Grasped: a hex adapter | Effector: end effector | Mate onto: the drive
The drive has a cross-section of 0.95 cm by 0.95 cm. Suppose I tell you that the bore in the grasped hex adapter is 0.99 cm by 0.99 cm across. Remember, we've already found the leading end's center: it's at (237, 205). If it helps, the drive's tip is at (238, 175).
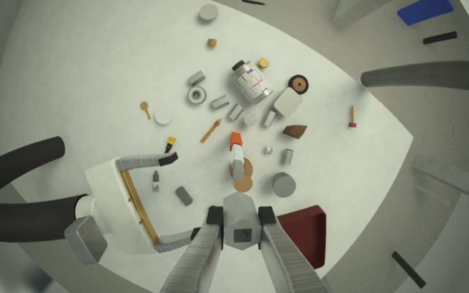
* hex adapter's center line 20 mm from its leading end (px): (240, 221)
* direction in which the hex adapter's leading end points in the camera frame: [-0.07, -0.22, 0.97]
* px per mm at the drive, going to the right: 1.0
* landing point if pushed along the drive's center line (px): (235, 175)
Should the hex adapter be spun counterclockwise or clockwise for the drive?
Clockwise
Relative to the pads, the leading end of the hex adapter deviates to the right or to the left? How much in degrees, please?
4.3° left
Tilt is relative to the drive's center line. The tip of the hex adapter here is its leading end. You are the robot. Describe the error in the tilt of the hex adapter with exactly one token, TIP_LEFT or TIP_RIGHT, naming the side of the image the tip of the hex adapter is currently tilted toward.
TIP_LEFT
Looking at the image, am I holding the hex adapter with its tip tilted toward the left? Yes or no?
Yes
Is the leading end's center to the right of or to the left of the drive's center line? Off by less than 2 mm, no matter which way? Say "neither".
left
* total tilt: 3.4°
